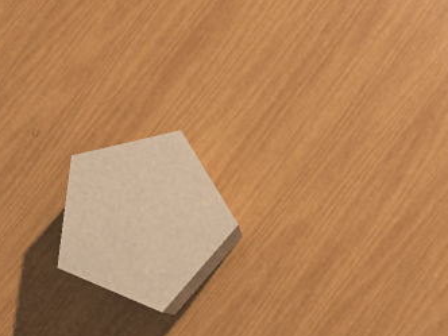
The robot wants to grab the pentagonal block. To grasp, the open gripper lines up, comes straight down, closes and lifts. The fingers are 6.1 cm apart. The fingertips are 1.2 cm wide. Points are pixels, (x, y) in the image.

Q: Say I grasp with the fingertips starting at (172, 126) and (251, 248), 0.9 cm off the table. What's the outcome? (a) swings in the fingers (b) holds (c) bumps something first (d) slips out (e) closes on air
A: b
